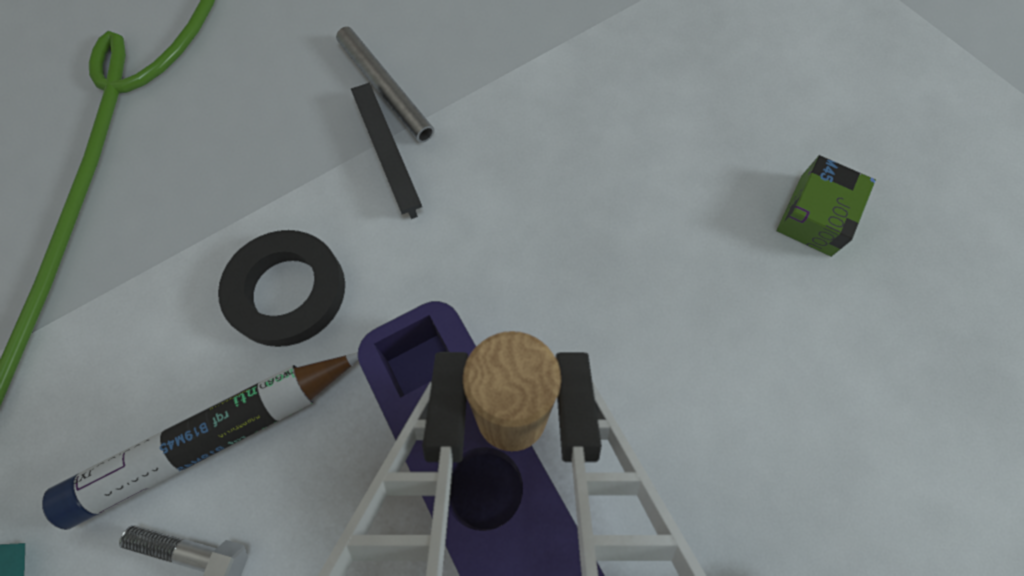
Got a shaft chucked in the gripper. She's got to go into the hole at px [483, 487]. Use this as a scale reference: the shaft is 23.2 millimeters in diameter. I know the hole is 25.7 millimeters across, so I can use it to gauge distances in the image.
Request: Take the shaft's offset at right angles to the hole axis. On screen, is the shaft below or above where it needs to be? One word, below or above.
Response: above

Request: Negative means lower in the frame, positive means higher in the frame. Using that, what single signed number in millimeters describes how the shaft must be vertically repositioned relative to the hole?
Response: -22.4 mm

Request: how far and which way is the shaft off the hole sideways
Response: 9.2 mm right
